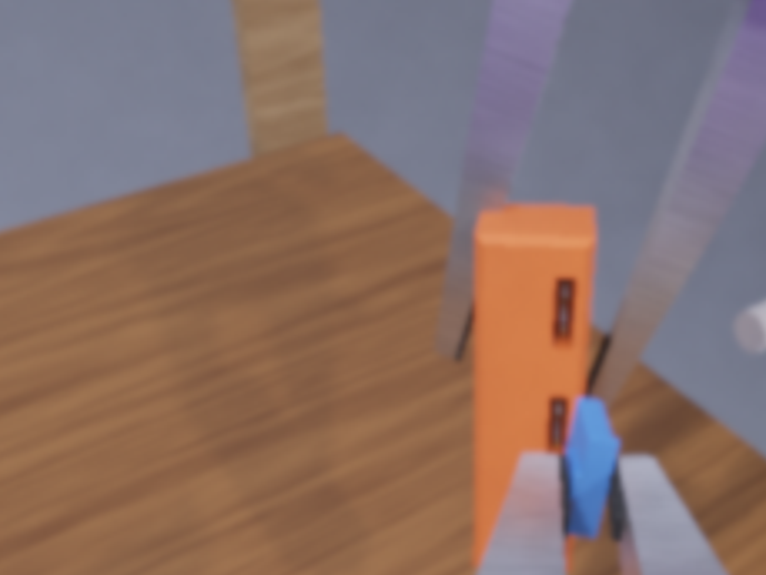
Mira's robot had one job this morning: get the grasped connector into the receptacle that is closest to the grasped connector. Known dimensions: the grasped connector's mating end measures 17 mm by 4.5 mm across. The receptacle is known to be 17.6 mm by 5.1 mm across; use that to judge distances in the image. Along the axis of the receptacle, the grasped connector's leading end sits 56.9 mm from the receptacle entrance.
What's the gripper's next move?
Swing the grasped connector's rear end 6° to the left and 2° further from the camera, pivoting on its leading end. Roll it 8° anticlockwise, as seen from its rear end. Shift the grasped connector 3.2 mm to the left and 2.2 mm nearer to the camera. Then slide it straight in.
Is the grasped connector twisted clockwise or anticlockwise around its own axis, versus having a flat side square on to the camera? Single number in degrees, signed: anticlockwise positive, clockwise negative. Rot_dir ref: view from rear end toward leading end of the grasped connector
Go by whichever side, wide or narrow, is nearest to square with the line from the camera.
-24
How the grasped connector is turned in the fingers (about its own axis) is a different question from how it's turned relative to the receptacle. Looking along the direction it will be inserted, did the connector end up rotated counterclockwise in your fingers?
No
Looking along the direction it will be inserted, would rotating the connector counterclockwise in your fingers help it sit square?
Yes
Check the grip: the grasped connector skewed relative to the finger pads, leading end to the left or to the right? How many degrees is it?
4° left
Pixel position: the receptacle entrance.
(564, 313)
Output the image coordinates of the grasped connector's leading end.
(580, 440)
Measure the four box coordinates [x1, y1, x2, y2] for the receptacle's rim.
[551, 276, 577, 349]
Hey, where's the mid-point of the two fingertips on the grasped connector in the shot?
(585, 466)
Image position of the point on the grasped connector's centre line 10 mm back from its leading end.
(586, 465)
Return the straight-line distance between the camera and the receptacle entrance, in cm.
23.0 cm
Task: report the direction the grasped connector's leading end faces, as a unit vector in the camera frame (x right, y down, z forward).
[-0.04, -0.51, 0.86]
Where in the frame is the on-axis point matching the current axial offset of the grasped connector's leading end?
(562, 430)
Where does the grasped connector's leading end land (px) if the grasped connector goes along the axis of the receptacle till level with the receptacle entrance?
(577, 322)
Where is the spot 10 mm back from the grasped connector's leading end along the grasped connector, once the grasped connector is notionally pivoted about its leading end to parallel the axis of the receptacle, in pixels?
(580, 467)
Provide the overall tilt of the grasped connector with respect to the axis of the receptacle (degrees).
6
